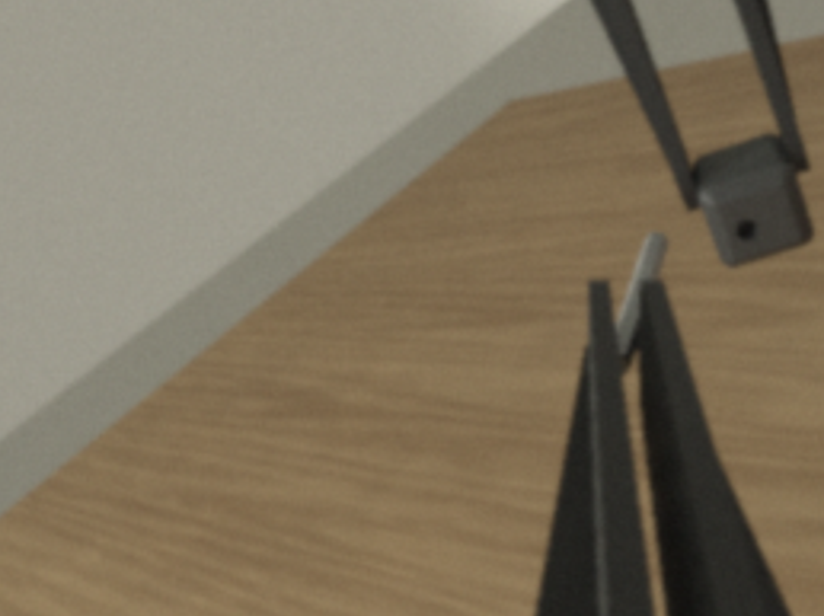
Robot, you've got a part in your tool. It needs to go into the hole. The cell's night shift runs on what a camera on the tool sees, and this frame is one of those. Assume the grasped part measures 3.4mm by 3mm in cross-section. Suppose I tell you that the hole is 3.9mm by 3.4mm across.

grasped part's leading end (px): (657, 241)
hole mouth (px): (747, 230)
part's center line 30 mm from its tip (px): (622, 348)
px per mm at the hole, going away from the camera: 5.9
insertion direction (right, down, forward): [0.03, -0.42, 0.91]
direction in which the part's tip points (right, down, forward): [0.22, -0.43, 0.87]
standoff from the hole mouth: 1.3 cm
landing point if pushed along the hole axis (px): (652, 205)
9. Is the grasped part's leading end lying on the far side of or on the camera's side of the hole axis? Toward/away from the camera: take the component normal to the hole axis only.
camera's side
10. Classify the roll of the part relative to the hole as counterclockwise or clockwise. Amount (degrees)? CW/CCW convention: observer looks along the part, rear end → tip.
Can't tell exactly from this view: somewhere between 39.0° clockwise and 2.0° clockwise. A closer look or another angle would help.
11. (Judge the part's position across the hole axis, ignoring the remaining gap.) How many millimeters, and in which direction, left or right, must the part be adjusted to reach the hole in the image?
13 mm, right
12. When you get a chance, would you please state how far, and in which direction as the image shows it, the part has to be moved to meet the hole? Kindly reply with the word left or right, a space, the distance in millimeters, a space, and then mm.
right 13 mm
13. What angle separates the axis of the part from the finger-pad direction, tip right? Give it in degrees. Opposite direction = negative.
12.2
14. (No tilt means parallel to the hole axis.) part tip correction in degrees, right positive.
-11.3
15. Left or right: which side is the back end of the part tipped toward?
Left
